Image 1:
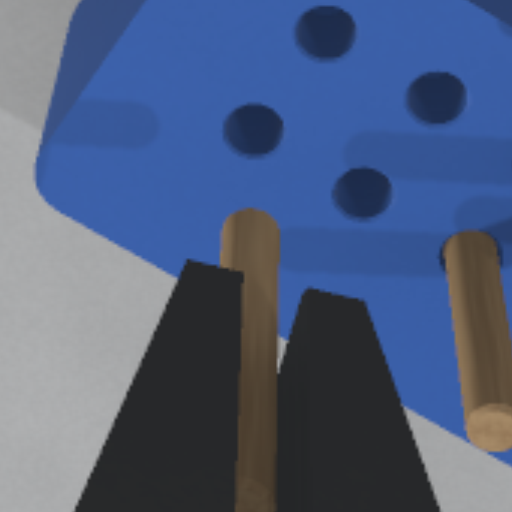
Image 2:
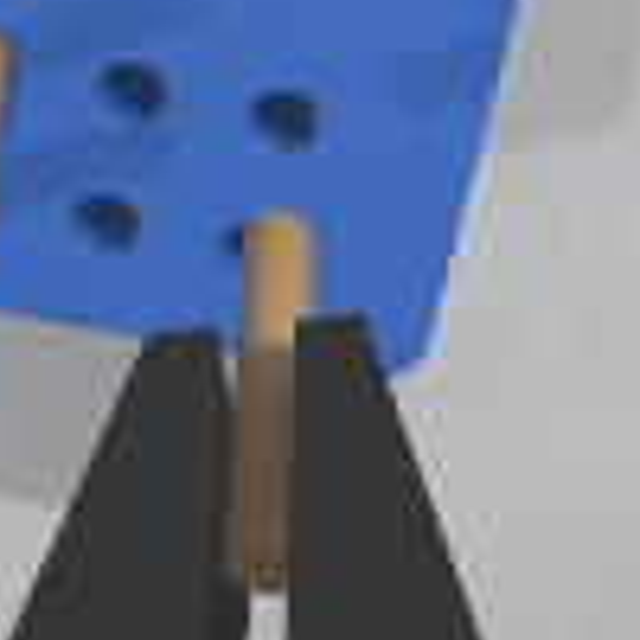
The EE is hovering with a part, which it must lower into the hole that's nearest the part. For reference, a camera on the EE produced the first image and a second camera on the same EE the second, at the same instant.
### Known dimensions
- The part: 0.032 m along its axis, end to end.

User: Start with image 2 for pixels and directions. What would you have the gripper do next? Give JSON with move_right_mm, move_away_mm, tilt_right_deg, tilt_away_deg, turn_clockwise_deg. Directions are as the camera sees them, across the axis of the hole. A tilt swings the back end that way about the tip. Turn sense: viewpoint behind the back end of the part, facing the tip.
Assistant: {"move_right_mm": 0.1, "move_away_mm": 0.0, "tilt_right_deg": 0, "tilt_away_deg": 0, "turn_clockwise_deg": 0}
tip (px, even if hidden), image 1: (250, 230)
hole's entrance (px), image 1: (254, 131)
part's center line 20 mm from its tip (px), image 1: (244, 390)
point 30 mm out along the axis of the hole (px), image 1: (245, 343)
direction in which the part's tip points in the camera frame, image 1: [0.06, -0.35, 0.94]
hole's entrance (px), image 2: (282, 123)
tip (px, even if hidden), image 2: (277, 237)
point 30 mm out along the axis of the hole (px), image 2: (273, 371)
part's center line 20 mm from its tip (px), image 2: (269, 424)
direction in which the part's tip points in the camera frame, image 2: [0.06, -0.35, 0.94]
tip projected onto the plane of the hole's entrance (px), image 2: (281, 123)
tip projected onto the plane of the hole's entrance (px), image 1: (255, 132)
